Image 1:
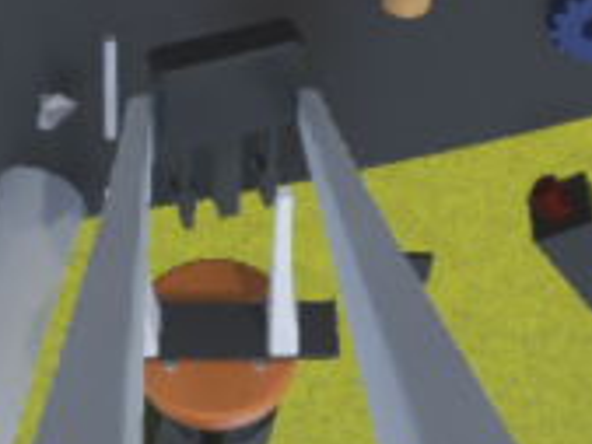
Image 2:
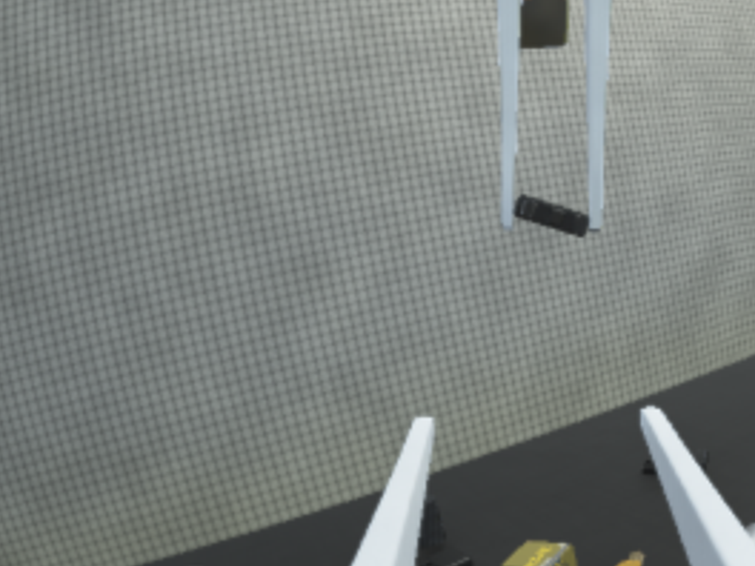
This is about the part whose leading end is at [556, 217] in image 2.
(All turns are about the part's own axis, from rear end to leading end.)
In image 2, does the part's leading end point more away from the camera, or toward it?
Toward
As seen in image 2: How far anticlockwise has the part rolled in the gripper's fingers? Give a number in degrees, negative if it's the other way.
-16
